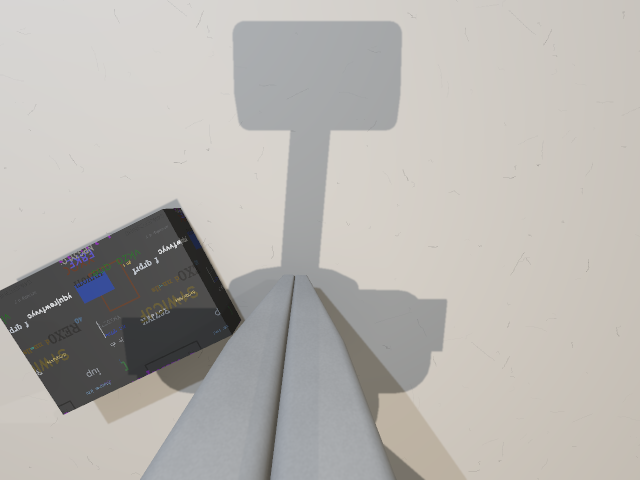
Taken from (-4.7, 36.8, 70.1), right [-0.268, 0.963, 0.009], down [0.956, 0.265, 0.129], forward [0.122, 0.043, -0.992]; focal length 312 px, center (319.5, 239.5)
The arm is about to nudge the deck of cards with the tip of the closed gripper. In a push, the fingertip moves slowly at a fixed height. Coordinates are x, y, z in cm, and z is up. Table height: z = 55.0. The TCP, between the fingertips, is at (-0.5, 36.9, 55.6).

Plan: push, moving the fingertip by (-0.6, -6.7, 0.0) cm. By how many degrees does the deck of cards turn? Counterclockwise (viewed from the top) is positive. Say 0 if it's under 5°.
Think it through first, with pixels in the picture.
The push goes from (295, 285) to (159, 236).
In the picture, it goes mostly left.
The center of mass is at (123, 309).
The push's line passes above the center of mass.
Pushing left, above the center of mass, turns it counterclockwise.
Answer: 22

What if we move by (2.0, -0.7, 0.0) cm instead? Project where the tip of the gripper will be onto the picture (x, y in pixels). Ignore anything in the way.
(270, 319)

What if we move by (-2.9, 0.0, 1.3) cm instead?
(311, 230)
